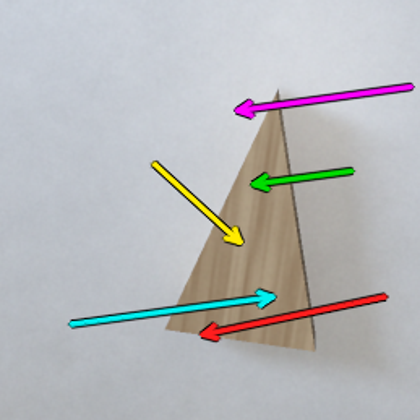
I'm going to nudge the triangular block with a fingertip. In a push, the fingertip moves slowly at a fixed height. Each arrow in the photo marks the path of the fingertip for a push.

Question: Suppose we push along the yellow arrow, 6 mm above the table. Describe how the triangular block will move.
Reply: It slides along with almost no turn.
